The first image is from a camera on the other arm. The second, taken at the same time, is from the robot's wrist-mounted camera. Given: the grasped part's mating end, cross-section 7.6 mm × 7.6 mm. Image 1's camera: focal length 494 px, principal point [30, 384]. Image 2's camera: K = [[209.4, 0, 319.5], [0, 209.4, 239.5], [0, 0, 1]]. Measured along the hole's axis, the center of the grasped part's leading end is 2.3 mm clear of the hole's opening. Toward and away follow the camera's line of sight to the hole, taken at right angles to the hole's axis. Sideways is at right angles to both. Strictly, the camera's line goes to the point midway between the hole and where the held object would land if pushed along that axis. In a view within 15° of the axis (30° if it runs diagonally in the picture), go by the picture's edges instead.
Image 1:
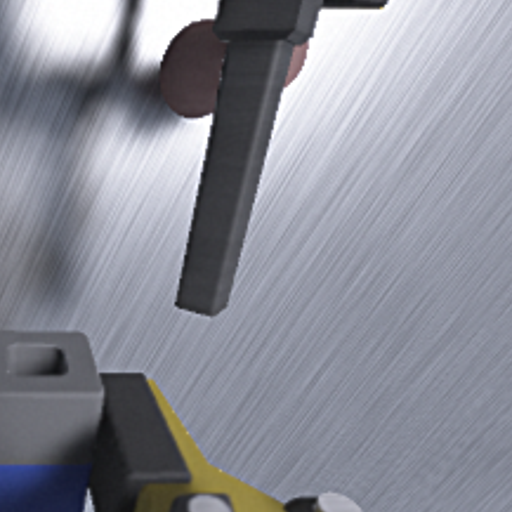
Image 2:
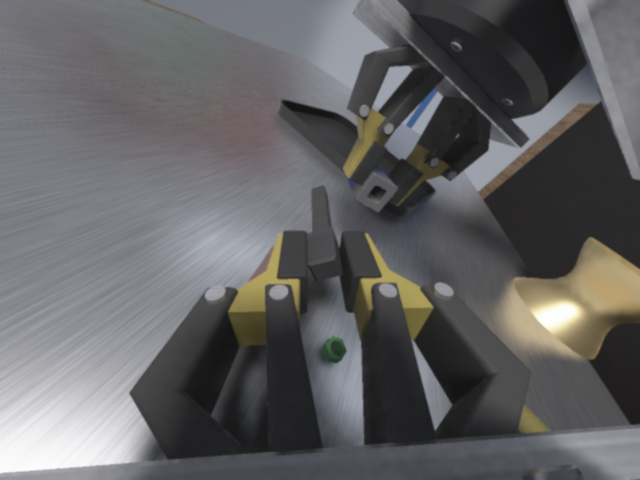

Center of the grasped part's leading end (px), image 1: [200, 306]
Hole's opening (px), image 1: [36, 359]
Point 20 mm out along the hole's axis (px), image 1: [45, 229]
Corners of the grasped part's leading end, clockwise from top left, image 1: [172, 307], [188, 295], [228, 306], [214, 318]
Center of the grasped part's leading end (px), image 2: [319, 192]
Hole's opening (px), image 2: [376, 194]
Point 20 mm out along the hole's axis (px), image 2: [388, 211]
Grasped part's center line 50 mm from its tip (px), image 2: [324, 257]
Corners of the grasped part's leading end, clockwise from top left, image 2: [310, 188], [324, 184], [328, 196], [315, 200]
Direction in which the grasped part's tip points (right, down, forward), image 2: [-0.04, -0.65, 0.76]
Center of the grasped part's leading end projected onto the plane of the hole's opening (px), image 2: [319, 190]
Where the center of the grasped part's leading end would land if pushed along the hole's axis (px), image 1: [197, 318]

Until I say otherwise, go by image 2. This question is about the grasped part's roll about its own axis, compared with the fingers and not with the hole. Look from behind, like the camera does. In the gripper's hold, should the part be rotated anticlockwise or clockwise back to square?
It should be rotated clockwise by 21 degrees.

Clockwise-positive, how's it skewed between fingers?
-21°

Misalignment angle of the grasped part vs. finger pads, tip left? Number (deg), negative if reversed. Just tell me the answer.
-1

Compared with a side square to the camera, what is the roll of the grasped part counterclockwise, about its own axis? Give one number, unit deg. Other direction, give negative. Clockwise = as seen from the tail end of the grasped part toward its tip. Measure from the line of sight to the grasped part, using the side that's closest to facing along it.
+14

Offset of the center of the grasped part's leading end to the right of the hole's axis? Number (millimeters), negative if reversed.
-28.7

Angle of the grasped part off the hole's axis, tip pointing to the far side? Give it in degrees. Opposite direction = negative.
-3

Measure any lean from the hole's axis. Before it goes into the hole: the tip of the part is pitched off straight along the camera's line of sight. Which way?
Toward the lens

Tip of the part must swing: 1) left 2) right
1

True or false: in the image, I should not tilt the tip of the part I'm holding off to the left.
False

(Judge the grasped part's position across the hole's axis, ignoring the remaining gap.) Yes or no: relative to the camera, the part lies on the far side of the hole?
No

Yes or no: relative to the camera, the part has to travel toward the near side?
No

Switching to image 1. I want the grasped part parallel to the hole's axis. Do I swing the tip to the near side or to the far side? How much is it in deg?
Far side, 4°

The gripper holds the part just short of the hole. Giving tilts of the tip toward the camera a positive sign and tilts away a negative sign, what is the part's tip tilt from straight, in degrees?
+4°
